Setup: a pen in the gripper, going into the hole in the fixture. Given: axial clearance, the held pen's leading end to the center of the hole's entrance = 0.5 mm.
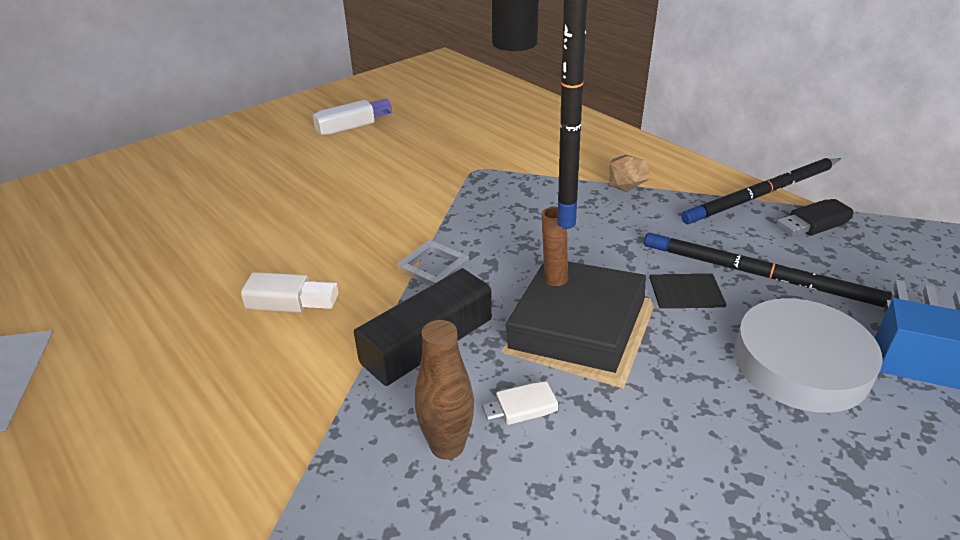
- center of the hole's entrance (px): (554, 213)
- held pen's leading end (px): (566, 224)
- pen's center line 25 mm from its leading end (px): (568, 175)
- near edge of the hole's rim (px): (554, 218)
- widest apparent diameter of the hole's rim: 19 px
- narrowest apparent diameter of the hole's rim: 10 px
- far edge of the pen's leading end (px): (566, 220)
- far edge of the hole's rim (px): (553, 208)
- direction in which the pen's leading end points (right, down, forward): [0.05, 0.75, 0.66]
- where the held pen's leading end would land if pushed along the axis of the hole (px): (566, 225)
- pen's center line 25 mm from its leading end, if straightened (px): (565, 172)
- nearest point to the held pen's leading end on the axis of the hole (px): (553, 212)
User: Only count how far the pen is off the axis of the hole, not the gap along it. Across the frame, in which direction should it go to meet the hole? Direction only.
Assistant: left
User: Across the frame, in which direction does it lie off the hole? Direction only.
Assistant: right
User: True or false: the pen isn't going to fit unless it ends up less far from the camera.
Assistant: False
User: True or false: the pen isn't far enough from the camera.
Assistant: True
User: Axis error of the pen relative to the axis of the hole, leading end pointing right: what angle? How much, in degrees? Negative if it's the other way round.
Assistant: -3
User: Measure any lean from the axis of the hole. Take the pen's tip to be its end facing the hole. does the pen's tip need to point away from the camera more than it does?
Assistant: no
